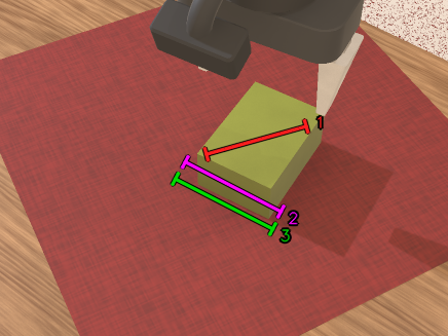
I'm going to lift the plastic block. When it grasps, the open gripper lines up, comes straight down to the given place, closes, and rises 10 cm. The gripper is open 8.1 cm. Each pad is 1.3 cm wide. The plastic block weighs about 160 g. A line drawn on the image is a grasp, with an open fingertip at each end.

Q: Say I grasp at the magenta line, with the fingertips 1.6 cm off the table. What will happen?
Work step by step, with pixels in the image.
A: Open fingertips: (185, 161) and (280, 211)
Way in: clear.
The fingers overlap it by 2.0 cm from their tips.
Width at the pads: 5.9 cm
Once gripped, the pads press on it head-on.
Weight: about 160 g
Center of mass: (261, 147), 4.0 cm horizontally from the middle of where it's gripped
The pads can hold that.
Answer: It's held firmly, and lifts cleanly.
